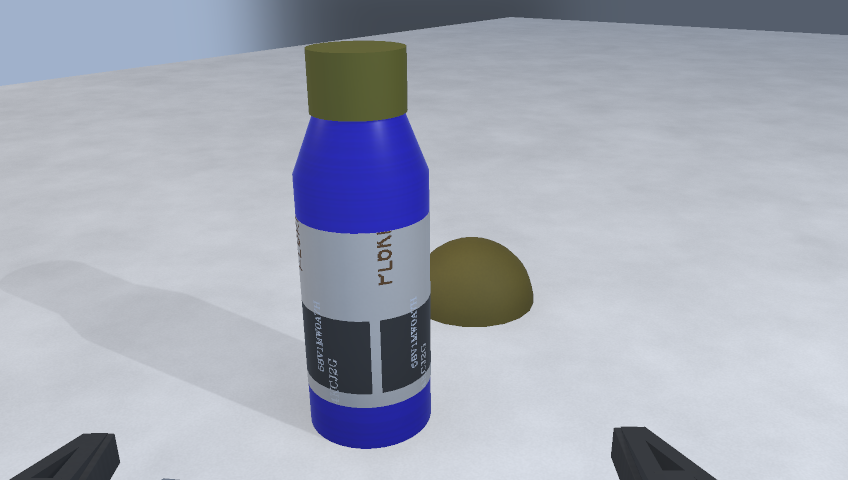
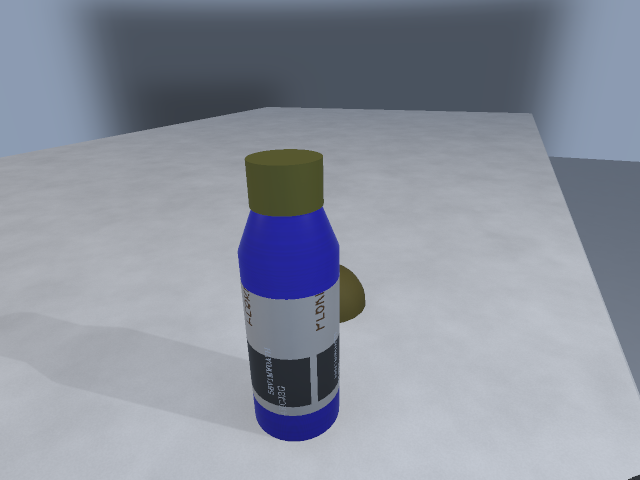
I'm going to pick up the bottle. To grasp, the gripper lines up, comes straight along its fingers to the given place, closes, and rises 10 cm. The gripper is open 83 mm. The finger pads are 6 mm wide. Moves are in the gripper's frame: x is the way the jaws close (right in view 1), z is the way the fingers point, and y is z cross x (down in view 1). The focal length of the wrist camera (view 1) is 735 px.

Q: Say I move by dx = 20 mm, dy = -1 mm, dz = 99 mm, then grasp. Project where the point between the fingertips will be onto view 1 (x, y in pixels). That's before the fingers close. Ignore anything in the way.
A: (454, 230)

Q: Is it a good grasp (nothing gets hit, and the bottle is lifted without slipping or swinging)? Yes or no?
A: No
